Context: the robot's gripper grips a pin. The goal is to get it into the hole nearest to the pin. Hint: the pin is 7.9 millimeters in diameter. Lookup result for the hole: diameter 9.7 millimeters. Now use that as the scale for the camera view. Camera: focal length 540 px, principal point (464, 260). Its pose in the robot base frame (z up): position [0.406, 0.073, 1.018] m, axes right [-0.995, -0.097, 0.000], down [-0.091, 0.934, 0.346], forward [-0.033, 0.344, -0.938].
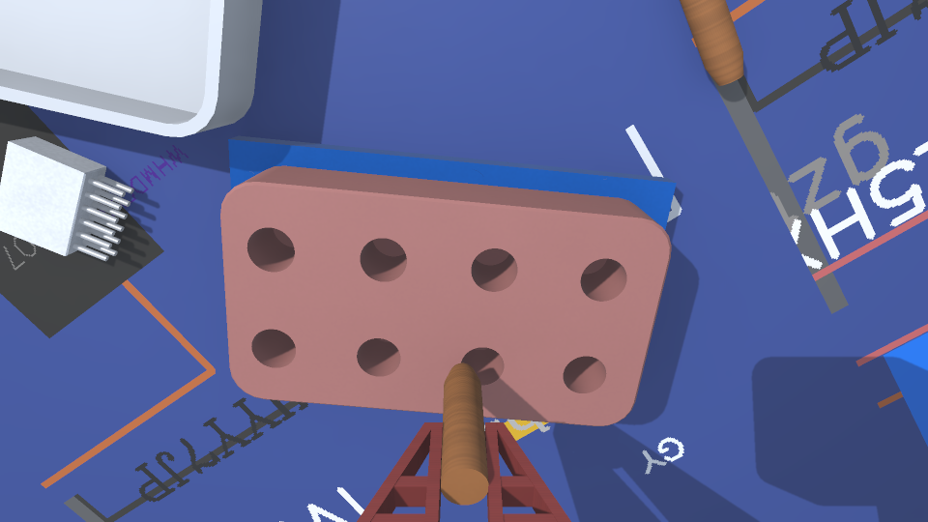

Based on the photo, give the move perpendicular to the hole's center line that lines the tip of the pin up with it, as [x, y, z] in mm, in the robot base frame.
[-4.5, -0.4, 0.0]

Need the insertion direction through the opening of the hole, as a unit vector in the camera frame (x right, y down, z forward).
[0.00, -0.35, 0.94]

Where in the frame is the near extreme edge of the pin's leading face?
(461, 363)

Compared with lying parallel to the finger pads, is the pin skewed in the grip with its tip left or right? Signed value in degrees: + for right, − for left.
-0.9

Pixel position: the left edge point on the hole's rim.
(460, 367)

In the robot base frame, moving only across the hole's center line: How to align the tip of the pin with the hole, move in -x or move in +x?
-x

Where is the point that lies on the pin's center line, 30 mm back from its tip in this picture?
(464, 475)

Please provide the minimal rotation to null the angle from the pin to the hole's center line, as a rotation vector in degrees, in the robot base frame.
[2, 1, 0]

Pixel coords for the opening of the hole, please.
(482, 366)

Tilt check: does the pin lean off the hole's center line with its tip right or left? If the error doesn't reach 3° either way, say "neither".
neither

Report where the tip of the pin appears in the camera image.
(462, 373)

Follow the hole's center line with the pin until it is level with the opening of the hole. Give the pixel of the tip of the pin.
(462, 366)

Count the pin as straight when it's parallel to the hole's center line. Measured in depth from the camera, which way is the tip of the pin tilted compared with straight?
Toward the camera

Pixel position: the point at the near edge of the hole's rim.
(481, 347)

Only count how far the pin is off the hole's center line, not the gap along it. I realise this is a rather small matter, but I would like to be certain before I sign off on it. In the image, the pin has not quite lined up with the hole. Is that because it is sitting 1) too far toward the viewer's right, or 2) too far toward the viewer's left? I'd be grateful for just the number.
2

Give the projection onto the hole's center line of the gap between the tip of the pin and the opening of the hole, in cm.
0.28 cm

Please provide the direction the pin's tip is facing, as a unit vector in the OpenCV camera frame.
[-0.02, -0.38, 0.93]

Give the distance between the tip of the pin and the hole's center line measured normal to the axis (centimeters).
0.45 cm
